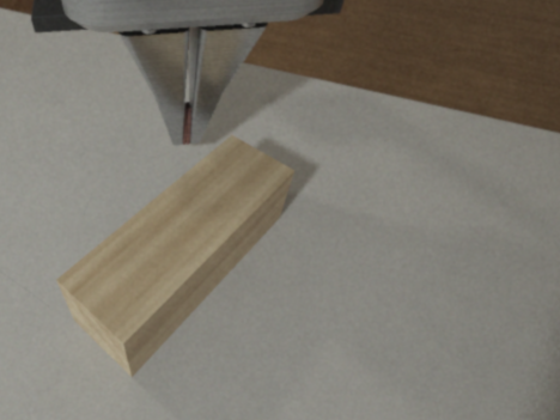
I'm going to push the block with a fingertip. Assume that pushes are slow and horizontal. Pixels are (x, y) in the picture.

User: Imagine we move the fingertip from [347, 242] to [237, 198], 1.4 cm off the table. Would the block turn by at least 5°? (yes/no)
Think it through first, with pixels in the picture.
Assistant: In the picture, it goes mostly left.
The center of mass is at [186, 244].
The push's line passes above the center of mass.
Pushing left, above the center of mass, turns it counterclockwise.
Answer: yes
